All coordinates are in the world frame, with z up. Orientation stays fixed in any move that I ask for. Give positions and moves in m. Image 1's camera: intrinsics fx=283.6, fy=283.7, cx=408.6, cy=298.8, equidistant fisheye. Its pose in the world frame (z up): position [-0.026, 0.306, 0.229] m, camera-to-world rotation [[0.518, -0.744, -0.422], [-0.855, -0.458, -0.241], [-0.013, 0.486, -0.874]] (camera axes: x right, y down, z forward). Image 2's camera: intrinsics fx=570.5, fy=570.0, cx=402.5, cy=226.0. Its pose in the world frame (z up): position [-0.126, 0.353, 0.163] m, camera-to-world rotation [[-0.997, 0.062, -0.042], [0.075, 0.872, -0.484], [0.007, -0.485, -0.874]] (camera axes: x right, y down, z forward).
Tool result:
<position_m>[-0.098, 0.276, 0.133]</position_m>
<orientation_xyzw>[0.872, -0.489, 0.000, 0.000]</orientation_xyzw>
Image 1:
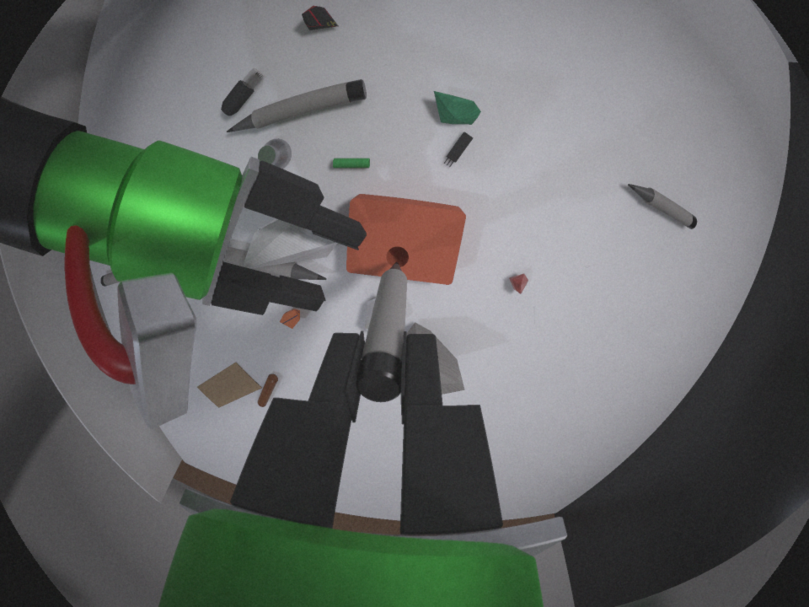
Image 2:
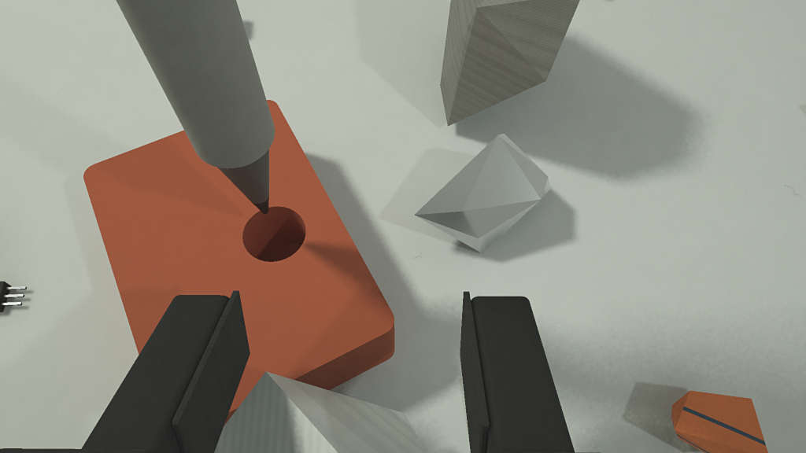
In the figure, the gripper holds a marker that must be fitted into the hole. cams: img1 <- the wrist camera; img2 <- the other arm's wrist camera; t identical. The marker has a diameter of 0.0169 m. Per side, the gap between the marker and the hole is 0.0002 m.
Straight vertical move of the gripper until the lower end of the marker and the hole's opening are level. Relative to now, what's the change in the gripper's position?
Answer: [0.000, 0.000, -0.012]

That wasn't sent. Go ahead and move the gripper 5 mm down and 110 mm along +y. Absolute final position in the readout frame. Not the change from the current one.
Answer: [-0.098, 0.386, 0.128]
